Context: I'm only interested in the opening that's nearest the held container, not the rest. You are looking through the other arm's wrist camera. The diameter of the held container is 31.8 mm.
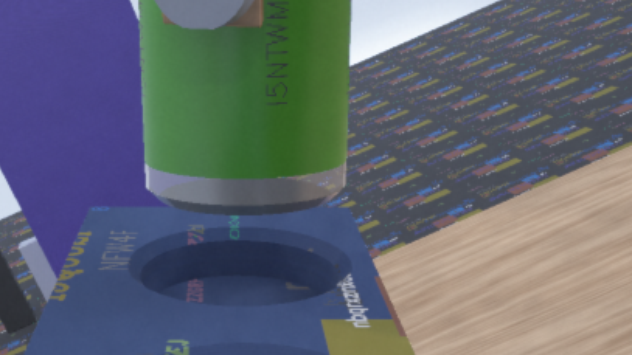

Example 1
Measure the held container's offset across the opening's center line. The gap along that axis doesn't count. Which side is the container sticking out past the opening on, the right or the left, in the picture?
right
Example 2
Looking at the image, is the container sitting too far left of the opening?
No
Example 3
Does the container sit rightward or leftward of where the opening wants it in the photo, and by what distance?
Rightward, 0.8 mm
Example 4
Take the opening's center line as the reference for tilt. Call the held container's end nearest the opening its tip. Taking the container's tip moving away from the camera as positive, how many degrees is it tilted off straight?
-3°
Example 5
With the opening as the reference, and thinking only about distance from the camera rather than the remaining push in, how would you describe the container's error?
Closer to the camera than the target
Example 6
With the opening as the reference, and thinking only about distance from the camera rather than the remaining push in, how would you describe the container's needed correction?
Further from the camera
